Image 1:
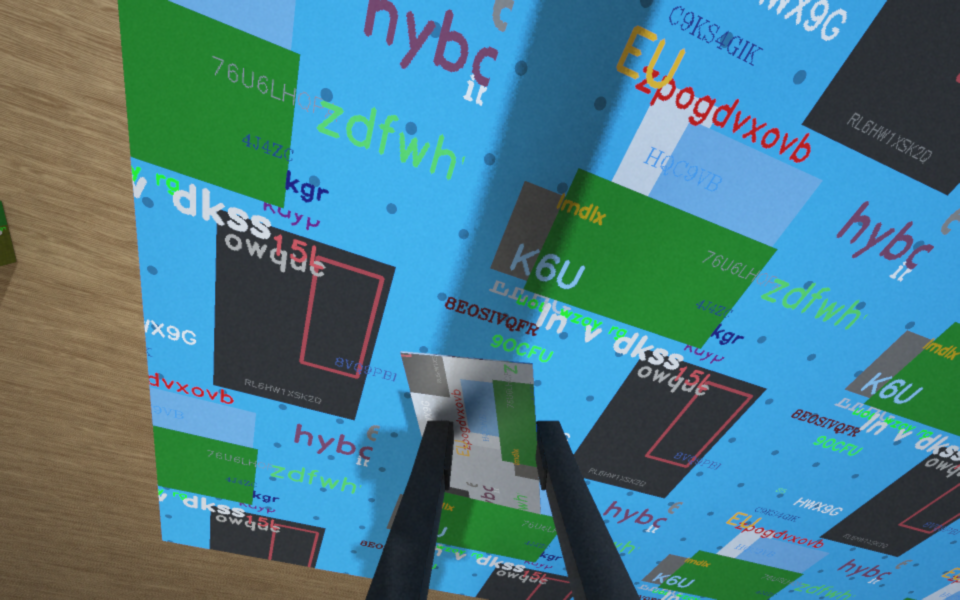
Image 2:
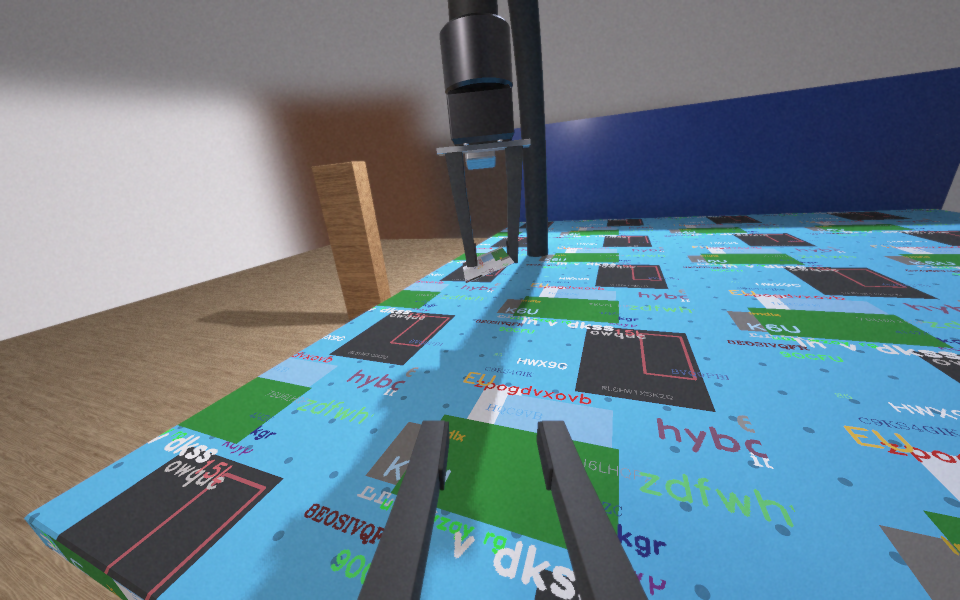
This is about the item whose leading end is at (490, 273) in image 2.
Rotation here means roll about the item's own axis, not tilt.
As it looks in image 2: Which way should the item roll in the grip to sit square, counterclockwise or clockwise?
clockwise

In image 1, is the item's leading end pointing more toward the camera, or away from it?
away

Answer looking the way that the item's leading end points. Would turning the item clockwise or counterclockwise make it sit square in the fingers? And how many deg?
counterclockwise, 17°
